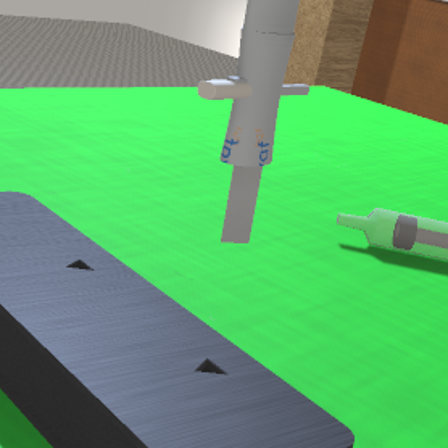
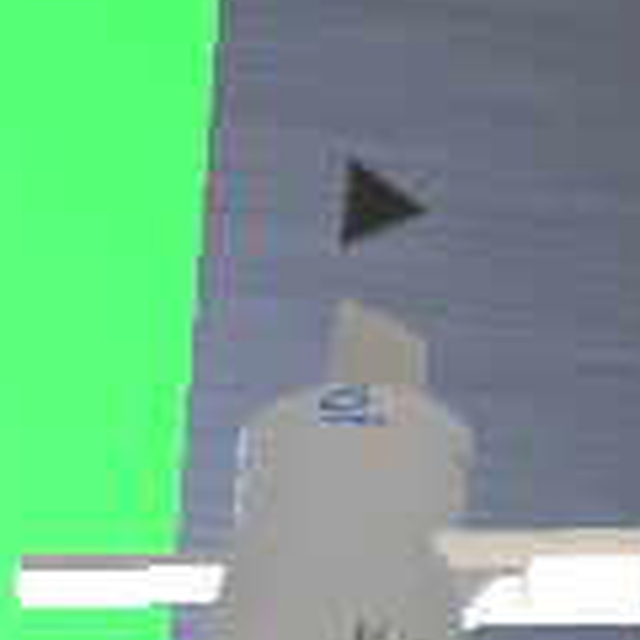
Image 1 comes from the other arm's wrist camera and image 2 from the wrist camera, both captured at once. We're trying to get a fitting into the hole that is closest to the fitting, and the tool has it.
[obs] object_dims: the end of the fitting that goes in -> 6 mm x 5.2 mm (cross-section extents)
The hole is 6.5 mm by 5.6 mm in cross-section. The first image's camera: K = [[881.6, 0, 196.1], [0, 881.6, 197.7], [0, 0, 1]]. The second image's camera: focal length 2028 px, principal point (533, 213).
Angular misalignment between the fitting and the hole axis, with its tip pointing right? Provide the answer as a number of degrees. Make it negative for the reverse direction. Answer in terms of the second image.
-2
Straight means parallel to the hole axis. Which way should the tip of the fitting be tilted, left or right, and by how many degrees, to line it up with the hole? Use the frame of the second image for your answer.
Right, 2 degrees
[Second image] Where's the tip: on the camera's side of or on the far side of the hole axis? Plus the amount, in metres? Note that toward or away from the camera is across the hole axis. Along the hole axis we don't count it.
camera's side, 0.0005 m
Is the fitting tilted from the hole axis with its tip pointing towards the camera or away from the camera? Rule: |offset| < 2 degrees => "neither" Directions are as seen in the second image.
neither
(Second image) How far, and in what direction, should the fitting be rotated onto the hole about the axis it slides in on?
7 degrees clockwise
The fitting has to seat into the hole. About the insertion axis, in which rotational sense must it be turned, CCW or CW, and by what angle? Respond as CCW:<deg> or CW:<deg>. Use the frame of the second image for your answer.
CW:7
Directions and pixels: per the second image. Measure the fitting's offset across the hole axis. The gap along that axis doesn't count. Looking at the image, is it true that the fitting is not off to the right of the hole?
No
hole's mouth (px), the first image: (210, 367)
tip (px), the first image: (232, 239)
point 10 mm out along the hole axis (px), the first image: (219, 325)
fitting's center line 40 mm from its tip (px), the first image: (267, 40)
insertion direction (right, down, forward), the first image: [-0.19, 0.94, 0.29]
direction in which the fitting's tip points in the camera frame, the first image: [-0.15, 0.94, 0.30]
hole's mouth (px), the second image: (373, 205)
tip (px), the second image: (370, 338)
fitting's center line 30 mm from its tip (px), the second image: (342, 571)
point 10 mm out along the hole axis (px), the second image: (362, 244)
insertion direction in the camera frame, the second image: [0.00, -0.28, 0.96]
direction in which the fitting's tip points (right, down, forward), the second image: [-0.03, -0.30, 0.95]
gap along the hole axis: 0.0294 m
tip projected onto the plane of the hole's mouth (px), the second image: (401, 205)
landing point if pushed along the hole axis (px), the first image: (203, 369)
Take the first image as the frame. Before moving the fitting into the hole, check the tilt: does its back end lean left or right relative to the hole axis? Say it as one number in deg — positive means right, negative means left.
-2
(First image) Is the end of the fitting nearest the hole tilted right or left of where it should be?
right
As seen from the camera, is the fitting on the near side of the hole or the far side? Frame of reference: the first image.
near
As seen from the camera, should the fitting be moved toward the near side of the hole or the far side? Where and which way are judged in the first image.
far
